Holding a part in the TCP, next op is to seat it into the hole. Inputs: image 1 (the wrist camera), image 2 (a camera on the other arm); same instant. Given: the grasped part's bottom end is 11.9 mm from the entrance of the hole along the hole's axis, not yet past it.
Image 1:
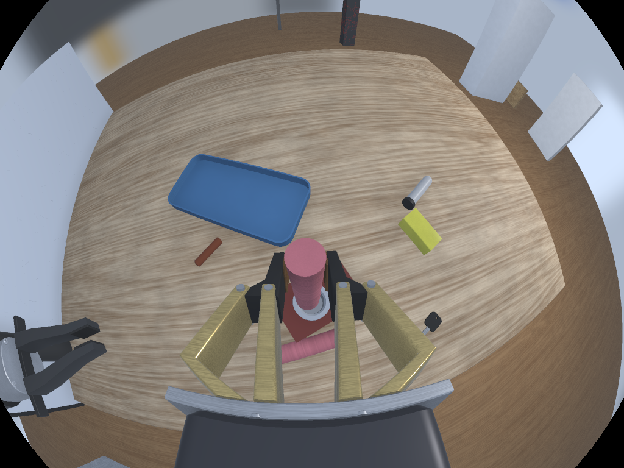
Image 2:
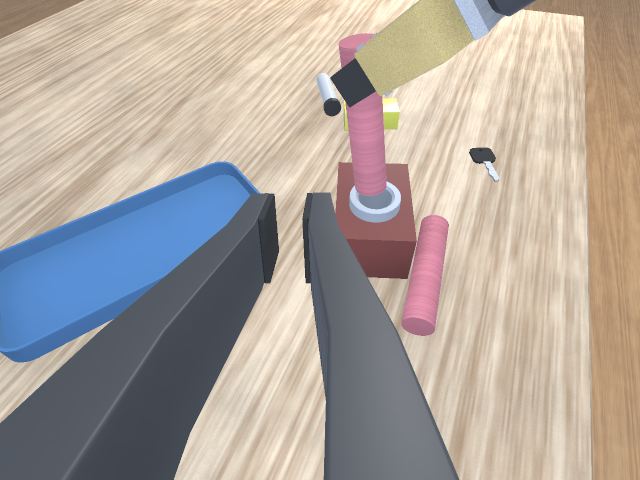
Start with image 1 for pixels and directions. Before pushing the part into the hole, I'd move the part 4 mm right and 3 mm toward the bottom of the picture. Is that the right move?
No. Swing the part's back end 9° toward the bottom of the picture, pivoting on its tip. Then make that move, and slide it straight in.
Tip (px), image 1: [307, 298]
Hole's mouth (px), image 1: [311, 301]
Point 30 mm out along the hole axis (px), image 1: [311, 300]
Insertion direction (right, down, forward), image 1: [-0.01, 0.35, 0.94]
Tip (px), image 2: [370, 186]
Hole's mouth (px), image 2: [375, 195]
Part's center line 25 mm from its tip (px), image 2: [368, 159]
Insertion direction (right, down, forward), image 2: [0.02, 0.65, 0.76]
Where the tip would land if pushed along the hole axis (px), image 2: [369, 197]
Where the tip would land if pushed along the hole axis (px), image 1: [307, 299]

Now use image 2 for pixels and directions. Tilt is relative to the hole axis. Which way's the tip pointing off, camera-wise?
Toward the camera.

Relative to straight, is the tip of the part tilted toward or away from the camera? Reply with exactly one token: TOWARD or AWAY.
TOWARD
